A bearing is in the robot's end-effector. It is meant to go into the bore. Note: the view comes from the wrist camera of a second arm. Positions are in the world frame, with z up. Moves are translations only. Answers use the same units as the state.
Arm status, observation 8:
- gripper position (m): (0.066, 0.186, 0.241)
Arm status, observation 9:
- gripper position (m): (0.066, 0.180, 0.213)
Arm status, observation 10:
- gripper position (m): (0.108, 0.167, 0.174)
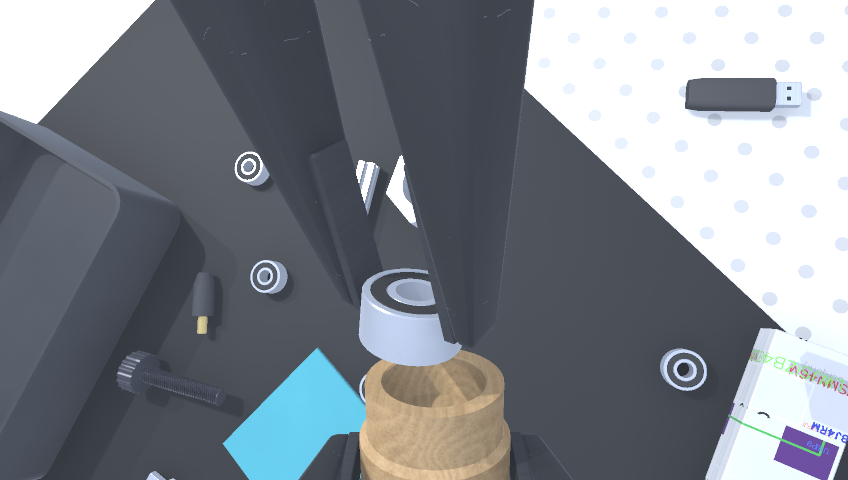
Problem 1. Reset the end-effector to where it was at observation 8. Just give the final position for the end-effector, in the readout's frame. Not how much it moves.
(0.066, 0.186, 0.241)

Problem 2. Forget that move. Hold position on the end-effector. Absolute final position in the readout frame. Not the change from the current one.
(0.108, 0.167, 0.174)
